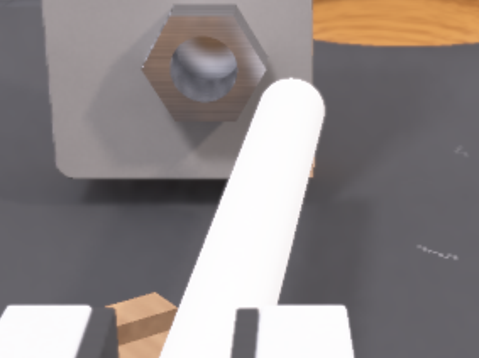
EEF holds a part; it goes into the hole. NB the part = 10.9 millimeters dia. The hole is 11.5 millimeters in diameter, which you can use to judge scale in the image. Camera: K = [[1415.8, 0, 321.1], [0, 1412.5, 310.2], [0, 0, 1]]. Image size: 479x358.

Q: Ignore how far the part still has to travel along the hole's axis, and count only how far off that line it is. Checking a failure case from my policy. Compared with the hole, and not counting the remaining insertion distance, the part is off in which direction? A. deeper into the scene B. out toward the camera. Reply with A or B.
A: A

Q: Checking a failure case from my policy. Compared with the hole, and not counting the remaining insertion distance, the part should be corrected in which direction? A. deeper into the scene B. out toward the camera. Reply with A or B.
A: B

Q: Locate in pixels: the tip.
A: (291, 110)

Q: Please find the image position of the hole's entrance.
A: (203, 69)

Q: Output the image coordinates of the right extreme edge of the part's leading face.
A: (323, 116)

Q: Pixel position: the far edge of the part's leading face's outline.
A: (286, 140)

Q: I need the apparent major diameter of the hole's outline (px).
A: 68

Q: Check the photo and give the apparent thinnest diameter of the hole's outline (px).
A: 65

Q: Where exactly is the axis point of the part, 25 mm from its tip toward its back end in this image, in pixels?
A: (275, 161)

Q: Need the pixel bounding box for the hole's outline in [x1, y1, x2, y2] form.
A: [169, 36, 237, 101]

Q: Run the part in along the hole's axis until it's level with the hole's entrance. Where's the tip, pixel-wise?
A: (292, 98)

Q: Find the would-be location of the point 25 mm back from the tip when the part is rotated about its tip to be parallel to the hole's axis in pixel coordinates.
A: (288, 161)

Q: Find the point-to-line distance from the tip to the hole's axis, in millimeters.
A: 16
